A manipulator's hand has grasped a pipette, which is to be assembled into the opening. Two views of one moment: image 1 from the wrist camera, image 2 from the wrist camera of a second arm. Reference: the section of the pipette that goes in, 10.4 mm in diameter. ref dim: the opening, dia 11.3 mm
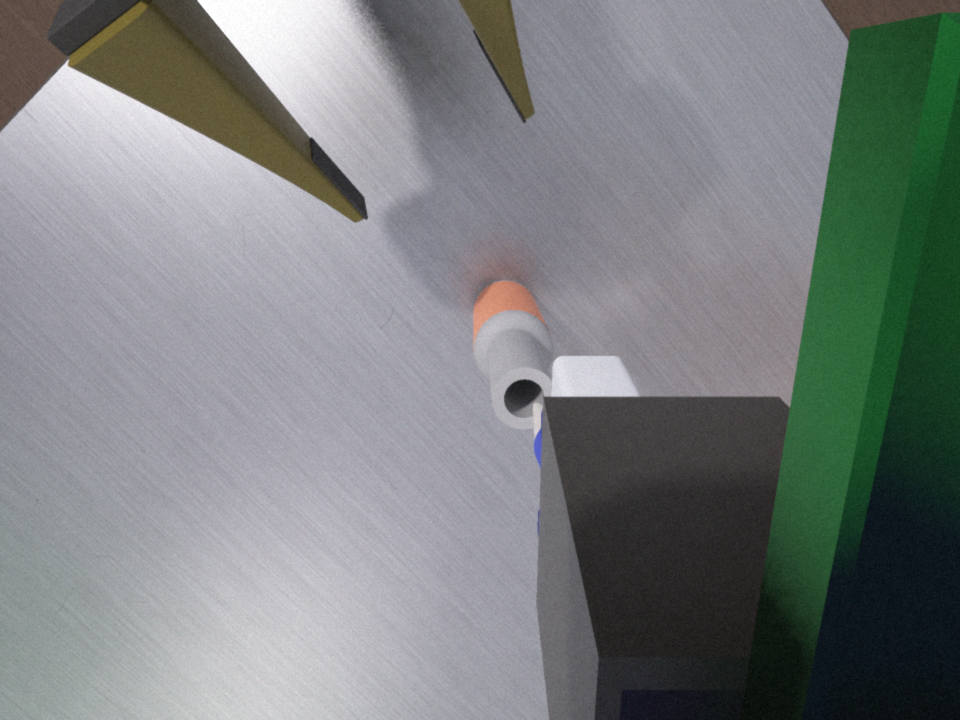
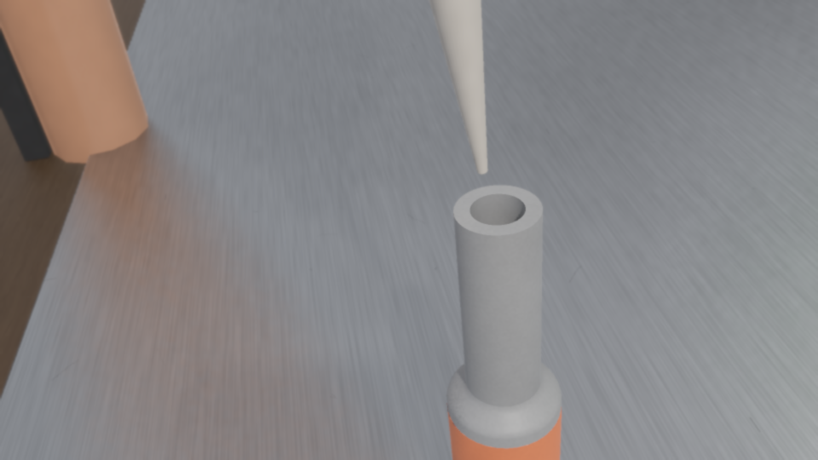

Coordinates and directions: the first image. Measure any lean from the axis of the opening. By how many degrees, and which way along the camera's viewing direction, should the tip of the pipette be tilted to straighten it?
9° toward the camera
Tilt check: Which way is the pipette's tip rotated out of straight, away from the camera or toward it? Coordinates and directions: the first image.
The tip is rotated 9° away from the camera.
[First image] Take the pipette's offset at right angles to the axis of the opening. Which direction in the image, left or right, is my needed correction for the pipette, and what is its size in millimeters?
Left, 2.8 mm
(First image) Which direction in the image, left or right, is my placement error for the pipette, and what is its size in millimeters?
Right, 2.8 mm
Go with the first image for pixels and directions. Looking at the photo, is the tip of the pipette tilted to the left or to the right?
To the left.
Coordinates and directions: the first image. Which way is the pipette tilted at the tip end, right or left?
Left
